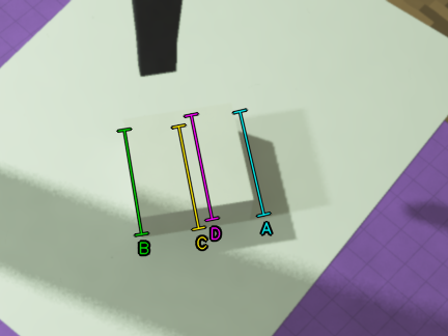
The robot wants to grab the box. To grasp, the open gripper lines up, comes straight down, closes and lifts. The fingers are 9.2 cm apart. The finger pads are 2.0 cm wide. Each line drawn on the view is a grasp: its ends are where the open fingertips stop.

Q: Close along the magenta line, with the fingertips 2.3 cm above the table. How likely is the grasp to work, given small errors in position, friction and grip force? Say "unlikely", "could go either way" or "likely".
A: likely
